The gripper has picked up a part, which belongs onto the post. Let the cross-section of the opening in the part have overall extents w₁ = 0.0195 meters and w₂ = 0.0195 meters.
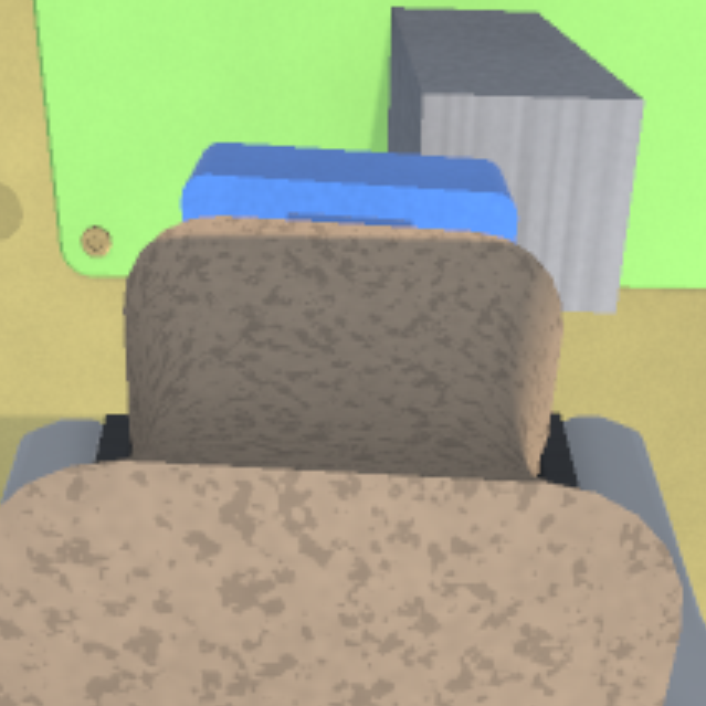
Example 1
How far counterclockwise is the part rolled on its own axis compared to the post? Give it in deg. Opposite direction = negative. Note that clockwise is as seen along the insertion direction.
-2
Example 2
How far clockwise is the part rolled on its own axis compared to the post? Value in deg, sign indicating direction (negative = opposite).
+2
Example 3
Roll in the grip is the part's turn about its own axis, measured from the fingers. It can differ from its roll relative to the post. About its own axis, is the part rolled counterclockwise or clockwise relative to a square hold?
clockwise
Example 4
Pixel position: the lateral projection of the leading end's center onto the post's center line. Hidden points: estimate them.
[528, 217]
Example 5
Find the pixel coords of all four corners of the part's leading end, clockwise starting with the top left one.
[199, 139], [505, 159], [474, 434], [203, 419]
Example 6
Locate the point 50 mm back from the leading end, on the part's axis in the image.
[330, 611]
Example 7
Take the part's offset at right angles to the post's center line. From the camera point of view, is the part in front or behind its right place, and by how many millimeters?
Behind, 2.7 mm
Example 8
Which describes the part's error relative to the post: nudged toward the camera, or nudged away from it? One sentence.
It's nudged away from the camera.
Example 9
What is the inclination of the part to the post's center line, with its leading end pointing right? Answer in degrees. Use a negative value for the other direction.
+1
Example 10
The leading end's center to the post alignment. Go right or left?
right
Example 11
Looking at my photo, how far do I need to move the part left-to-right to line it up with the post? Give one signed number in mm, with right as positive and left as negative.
+17.3 mm
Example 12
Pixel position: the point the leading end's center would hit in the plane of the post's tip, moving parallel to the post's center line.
[346, 287]
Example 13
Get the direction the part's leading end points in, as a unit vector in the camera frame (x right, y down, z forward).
[-0.02, -0.50, 0.87]
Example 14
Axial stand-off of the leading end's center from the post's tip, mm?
2.7 mm
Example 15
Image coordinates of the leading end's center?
[346, 296]
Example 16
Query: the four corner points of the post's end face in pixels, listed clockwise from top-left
[422, 93], [644, 100], [615, 312], [413, 308]
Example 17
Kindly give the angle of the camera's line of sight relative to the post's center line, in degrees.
17 deg
